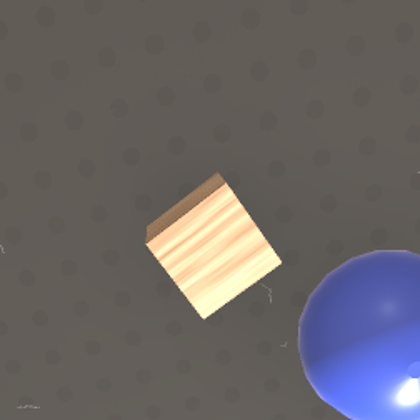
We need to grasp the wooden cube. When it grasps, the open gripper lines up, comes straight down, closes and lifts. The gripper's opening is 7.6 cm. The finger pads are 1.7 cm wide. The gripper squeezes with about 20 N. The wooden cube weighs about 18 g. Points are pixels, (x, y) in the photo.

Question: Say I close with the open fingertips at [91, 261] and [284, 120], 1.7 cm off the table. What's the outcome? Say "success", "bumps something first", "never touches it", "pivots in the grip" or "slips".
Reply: success
